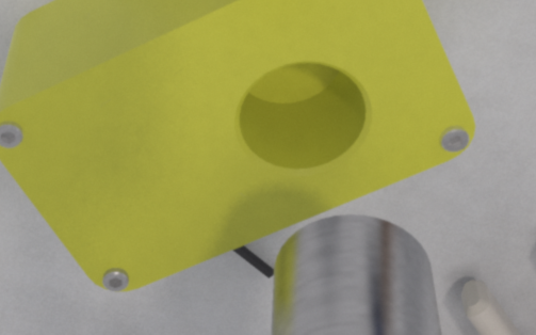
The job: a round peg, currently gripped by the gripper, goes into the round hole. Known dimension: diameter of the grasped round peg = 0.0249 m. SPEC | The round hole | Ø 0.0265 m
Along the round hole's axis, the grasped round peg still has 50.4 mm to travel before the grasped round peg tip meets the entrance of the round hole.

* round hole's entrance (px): x=303, y=120
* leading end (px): x=352, y=275
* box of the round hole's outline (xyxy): [239, 66, 366, 171]
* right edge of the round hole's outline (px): x=365, y=105
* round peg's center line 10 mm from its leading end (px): x=354, y=322
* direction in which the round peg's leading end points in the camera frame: [0.11, -0.48, 0.87]
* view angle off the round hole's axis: 35°
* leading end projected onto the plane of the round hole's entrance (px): x=307, y=101
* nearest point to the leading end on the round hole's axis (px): x=346, y=297

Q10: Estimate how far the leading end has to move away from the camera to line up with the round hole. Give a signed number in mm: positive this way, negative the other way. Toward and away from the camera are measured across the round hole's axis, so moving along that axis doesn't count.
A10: 4.4

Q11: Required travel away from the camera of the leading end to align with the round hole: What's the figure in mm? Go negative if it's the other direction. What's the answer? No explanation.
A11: 4.4

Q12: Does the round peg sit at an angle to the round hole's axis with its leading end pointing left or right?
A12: right

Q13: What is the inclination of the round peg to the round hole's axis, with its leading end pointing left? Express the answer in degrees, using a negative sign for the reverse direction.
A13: -8
